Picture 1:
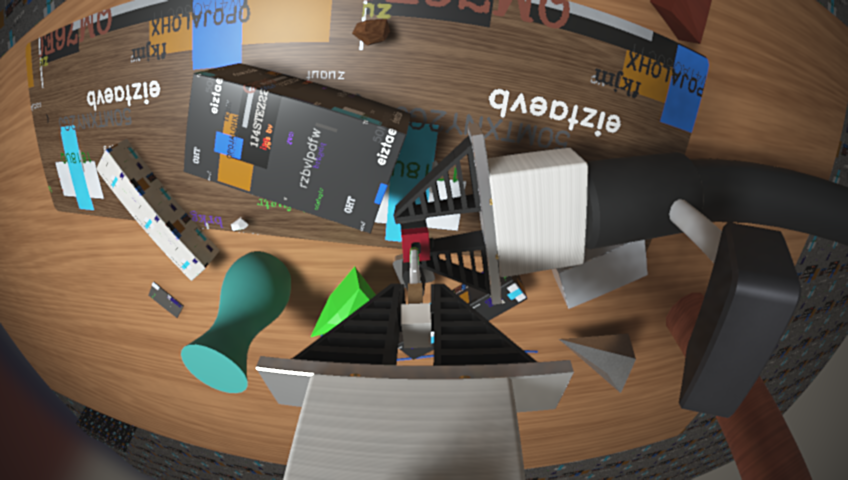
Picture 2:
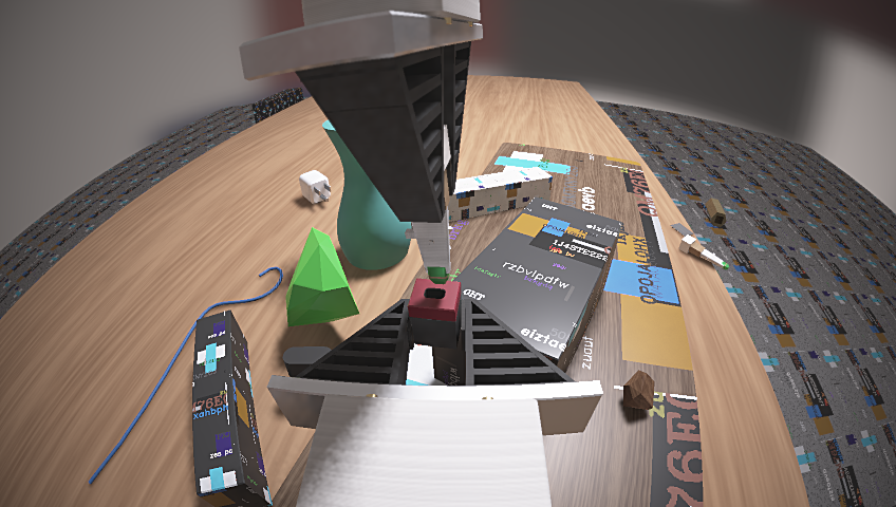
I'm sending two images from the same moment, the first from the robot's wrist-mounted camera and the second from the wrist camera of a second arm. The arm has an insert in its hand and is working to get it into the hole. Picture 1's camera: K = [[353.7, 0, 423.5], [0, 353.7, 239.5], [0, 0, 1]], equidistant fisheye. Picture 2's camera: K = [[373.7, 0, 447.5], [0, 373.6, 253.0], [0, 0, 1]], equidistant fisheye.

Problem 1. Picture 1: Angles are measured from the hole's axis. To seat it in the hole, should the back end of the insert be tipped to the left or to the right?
right

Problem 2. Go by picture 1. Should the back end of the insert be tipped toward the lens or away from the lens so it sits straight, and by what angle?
Toward the lens, 5°

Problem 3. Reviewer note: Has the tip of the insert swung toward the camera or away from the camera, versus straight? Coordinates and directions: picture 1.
The tip has swung 5° toward the camera.

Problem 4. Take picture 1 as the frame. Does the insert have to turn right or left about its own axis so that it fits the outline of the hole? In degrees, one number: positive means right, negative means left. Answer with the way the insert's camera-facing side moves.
-1

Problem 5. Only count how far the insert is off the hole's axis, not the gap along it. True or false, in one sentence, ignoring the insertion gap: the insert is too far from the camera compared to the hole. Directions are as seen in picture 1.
False, it is not too far from the camera.

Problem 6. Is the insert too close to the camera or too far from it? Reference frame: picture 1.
Too close
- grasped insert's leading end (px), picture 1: [414, 250]
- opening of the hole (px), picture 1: [416, 248]
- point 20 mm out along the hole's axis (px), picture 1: [419, 271]
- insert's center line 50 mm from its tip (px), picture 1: [416, 327]
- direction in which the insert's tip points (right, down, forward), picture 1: [-0.04, -0.59, 0.80]
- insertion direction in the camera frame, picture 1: [-0.10, -0.52, 0.85]
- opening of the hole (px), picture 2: [434, 293]
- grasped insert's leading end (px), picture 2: [440, 281]
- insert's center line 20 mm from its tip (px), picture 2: [432, 234]
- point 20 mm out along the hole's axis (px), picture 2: [430, 251]
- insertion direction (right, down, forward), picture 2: [0.04, 0.75, 0.66]
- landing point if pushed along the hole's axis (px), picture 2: [441, 291]
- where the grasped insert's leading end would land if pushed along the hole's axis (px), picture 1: [413, 245]
